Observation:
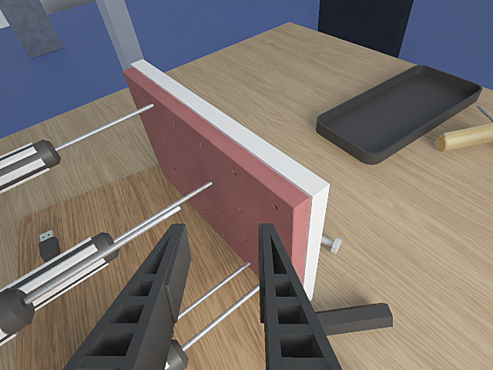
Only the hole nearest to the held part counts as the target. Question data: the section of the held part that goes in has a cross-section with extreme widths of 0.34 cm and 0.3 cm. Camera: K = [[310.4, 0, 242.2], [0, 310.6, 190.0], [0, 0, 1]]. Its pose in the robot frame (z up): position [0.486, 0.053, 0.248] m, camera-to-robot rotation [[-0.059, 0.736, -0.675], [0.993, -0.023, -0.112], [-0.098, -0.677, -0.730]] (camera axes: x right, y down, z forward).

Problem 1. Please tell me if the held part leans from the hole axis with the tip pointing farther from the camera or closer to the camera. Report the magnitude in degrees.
0 degrees
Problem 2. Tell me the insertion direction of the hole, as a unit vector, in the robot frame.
[-0.67, 0.75, 0.00]
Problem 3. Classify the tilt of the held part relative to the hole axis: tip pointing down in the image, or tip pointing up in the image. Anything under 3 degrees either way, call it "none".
none
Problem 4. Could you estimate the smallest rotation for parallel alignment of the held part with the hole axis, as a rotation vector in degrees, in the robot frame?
[0, 0, 0]
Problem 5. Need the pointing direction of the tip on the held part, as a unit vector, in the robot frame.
[-0.67, 0.75, 0.00]
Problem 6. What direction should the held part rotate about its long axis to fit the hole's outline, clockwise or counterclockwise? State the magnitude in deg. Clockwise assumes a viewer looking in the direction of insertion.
Hard to tell from this view: somewhere between 61 degrees clockwise and 13 degrees counterclockwise. A closer look or another angle would help.
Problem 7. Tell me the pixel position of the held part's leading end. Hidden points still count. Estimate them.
(179, 206)
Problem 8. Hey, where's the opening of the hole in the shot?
(234, 172)
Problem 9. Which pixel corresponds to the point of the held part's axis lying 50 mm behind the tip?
(92, 260)
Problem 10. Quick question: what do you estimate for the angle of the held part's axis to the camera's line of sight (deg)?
80 degrees
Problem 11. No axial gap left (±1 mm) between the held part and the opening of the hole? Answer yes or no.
No
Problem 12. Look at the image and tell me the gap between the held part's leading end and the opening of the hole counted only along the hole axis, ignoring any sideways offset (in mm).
38 mm
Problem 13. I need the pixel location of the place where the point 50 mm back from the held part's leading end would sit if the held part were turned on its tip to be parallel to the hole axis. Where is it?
(92, 260)
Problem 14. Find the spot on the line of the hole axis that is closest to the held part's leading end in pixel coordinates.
(179, 206)
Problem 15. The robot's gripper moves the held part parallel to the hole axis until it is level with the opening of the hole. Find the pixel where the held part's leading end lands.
(234, 173)
